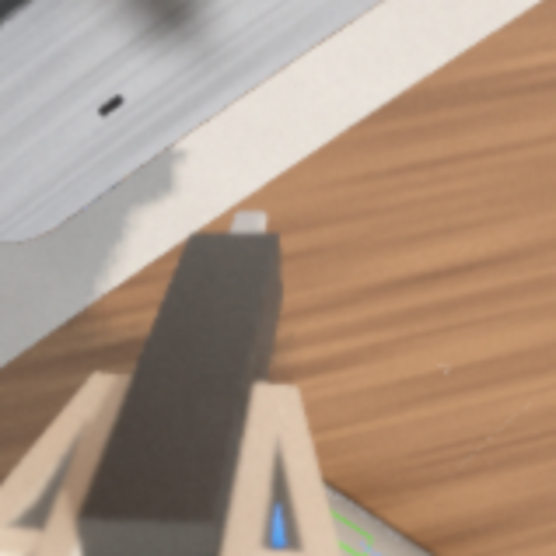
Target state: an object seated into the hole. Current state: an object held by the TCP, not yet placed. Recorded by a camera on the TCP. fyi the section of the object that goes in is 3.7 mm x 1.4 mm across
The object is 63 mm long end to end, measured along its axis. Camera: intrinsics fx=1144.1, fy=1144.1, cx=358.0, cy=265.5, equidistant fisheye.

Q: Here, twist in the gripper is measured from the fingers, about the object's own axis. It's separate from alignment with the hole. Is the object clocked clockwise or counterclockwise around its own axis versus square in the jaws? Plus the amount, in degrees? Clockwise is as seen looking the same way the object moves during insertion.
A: Unclear from this view: somewhere between 3 deg clockwise and 29 deg counterclockwise. A closer look or another angle would help.
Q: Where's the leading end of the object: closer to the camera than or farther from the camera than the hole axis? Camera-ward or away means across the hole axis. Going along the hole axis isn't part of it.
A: Farther
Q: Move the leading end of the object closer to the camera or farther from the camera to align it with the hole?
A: Closer
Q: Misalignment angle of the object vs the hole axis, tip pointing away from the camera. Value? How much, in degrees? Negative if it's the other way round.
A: 8
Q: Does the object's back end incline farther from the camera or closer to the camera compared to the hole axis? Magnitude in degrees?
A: Closer, 8 deg
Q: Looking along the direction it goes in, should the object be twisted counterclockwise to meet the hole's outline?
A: Yes.
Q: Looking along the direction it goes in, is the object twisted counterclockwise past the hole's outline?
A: No.
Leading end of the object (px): [251, 215]
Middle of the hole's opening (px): [110, 105]
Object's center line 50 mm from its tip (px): [179, 461]
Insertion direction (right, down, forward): [-0.21, -0.50, 0.84]
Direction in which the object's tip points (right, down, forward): [0.03, -0.42, 0.91]
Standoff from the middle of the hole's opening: 26.1 mm
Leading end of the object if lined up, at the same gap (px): [114, 194]
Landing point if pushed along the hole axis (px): [227, 125]
